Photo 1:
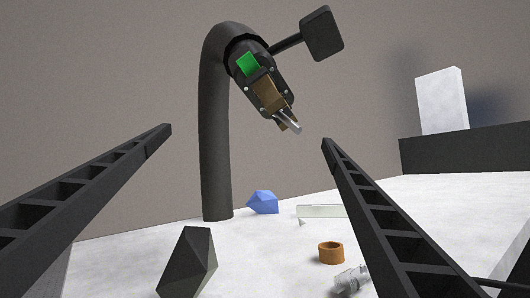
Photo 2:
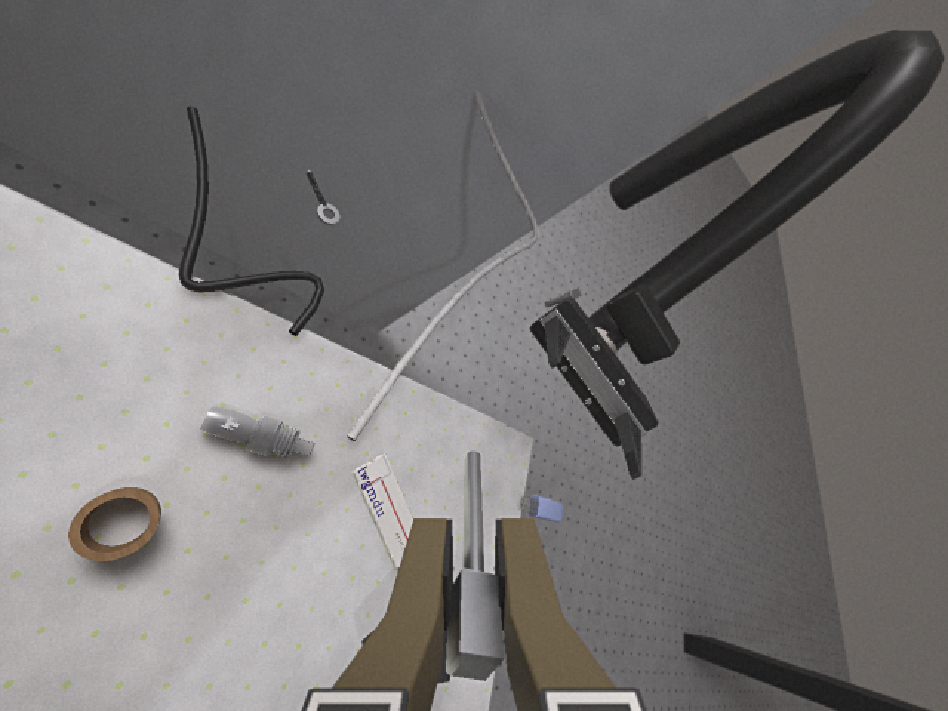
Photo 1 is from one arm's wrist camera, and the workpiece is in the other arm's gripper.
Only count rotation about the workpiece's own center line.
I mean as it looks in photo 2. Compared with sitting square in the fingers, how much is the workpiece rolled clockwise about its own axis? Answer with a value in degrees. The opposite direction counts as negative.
19.7

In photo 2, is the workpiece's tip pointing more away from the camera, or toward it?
Away
